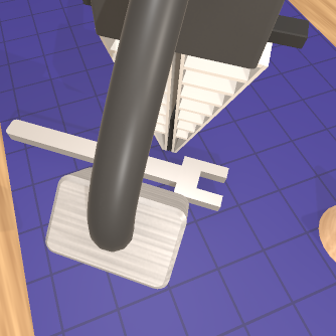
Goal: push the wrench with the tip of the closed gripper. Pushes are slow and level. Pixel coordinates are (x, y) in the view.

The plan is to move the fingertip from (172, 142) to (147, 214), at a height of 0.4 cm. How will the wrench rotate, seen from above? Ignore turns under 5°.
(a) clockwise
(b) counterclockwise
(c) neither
a
